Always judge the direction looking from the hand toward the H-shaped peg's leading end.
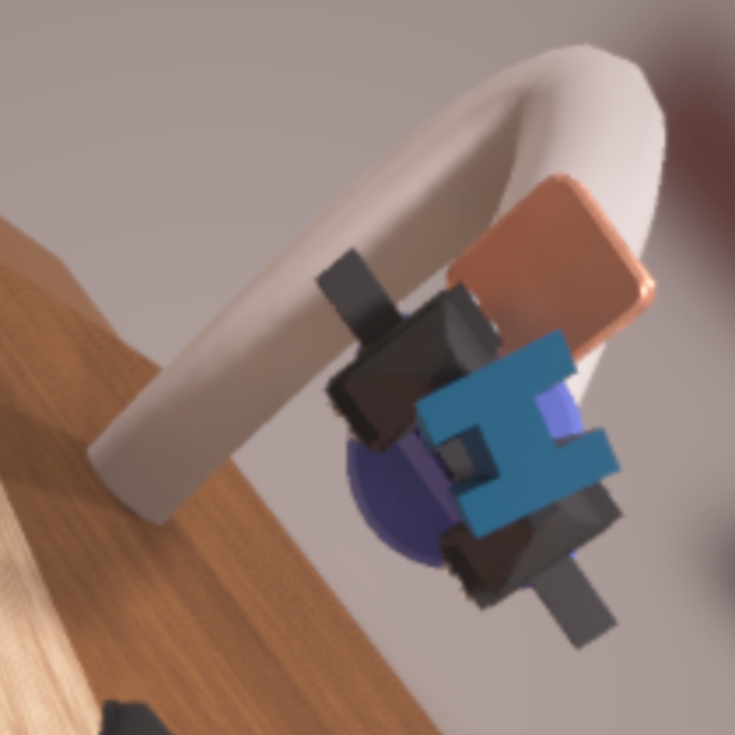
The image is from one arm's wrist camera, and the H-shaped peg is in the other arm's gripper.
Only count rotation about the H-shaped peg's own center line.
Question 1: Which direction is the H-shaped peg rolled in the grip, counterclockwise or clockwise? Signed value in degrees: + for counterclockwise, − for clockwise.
10
